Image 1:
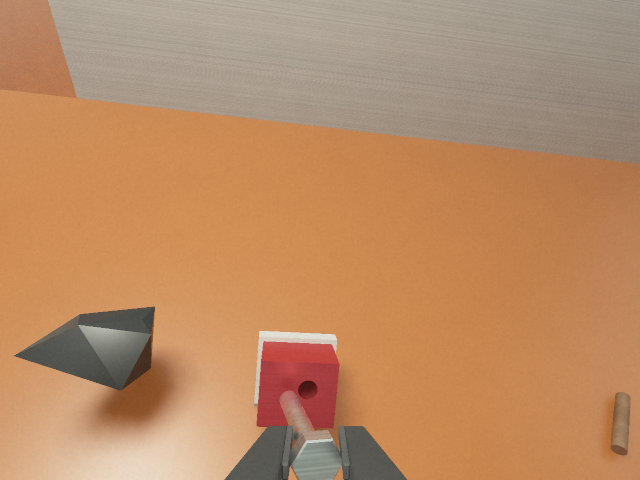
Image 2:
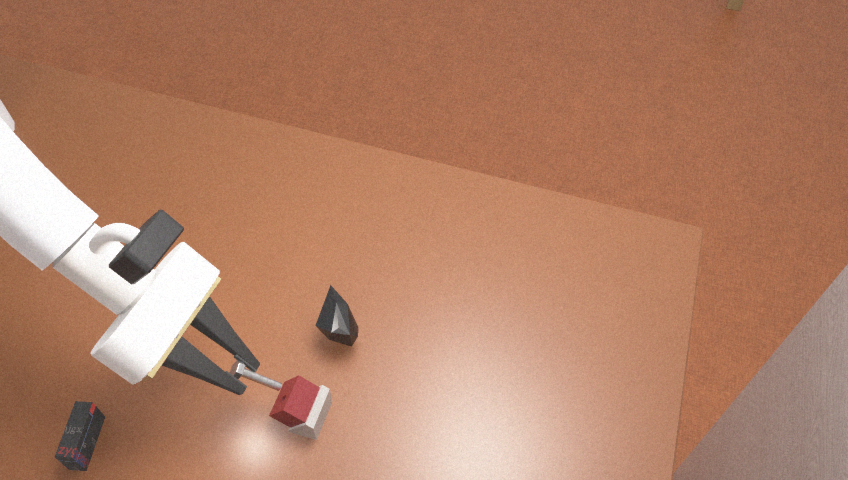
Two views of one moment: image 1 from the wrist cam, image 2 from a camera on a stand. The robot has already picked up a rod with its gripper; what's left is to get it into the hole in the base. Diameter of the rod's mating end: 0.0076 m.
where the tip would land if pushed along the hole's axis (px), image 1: x=288, y=391
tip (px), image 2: x=279, y=386
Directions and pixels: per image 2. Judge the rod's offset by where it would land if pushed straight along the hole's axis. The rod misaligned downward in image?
No
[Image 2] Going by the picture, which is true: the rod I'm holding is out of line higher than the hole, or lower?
higher
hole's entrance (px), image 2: x=283, y=399
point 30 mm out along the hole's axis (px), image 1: x=313, y=430
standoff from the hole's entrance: 7 mm
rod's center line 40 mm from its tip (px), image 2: x=240, y=371
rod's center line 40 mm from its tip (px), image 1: x=312, y=452
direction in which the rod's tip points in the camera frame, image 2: [0.74, 0.44, 0.51]
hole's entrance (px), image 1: x=307, y=389
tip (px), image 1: x=288, y=399
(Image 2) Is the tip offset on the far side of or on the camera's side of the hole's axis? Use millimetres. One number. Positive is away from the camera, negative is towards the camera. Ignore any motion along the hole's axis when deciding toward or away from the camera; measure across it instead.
4
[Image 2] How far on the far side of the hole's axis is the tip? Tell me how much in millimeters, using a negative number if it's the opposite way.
4
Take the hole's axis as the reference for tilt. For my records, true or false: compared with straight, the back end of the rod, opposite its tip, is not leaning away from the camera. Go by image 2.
True
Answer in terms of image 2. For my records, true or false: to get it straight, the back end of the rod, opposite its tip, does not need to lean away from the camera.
False
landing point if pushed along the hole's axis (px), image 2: x=286, y=390
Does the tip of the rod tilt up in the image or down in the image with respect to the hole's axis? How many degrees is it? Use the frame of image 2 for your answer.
up, 7°
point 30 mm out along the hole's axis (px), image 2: x=254, y=383
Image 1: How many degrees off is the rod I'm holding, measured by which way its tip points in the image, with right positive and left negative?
-10°
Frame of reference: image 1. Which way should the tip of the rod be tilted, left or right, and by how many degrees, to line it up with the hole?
Right, 10 degrees
